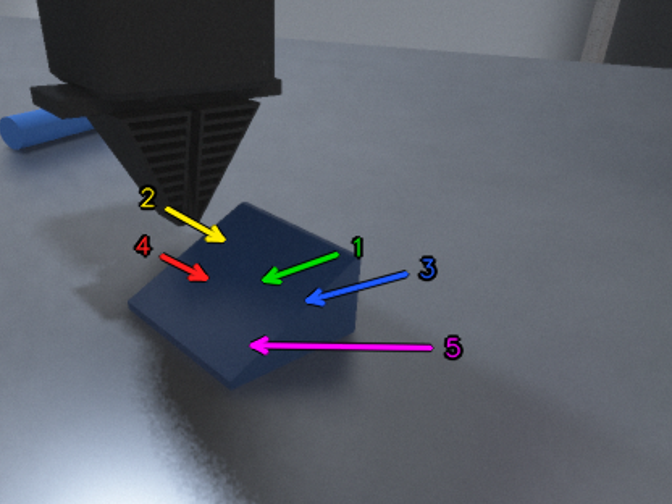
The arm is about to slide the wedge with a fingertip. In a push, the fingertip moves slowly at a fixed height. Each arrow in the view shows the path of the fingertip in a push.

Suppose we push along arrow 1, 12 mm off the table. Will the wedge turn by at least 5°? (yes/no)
no
